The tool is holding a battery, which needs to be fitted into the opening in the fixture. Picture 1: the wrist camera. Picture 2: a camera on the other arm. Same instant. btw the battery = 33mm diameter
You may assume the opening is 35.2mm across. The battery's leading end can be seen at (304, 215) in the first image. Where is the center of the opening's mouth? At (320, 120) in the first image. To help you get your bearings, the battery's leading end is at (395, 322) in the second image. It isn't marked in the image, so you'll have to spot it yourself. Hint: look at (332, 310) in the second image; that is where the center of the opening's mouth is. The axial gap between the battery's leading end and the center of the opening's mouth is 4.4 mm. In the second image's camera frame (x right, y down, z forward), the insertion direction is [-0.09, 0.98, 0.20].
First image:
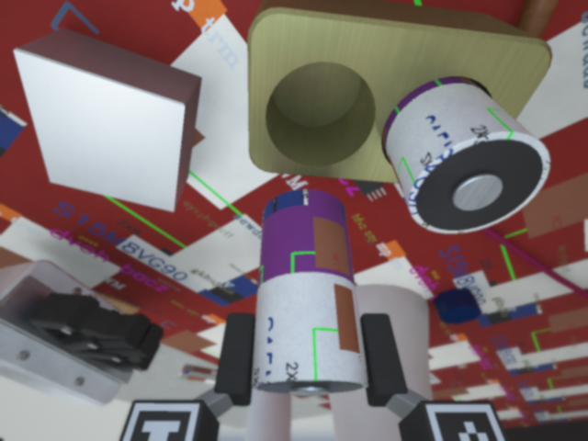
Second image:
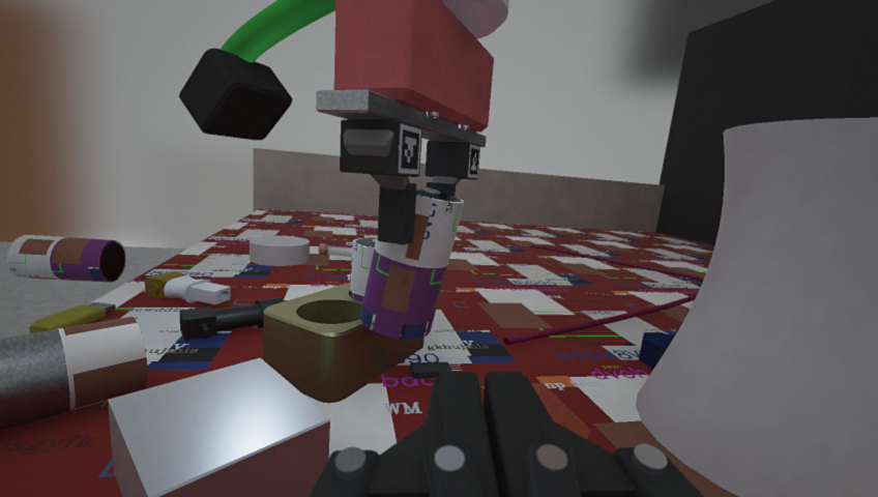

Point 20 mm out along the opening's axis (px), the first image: (324, 155)
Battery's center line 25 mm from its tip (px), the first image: (305, 272)
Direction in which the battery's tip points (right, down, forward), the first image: [-0.01, -0.81, 0.58]
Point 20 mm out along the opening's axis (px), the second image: (334, 272)
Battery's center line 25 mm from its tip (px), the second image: (407, 271)
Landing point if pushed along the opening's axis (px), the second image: (395, 331)
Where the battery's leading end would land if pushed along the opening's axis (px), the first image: (303, 208)
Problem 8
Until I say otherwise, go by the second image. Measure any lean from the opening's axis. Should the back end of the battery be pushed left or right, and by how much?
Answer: Left, 8°
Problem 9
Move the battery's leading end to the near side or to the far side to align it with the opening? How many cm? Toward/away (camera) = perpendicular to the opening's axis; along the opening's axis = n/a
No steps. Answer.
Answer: 2.41 cm to the far side
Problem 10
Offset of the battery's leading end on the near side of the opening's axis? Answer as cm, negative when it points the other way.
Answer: 2.41
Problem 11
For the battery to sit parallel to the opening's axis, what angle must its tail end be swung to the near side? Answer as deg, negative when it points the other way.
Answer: -5
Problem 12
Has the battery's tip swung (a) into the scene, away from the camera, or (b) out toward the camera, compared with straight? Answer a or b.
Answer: a
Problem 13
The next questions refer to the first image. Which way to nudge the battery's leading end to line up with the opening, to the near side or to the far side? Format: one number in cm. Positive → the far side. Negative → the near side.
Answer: -3.77
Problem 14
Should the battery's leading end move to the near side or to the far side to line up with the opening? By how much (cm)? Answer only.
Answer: 3.77 cm to the near side
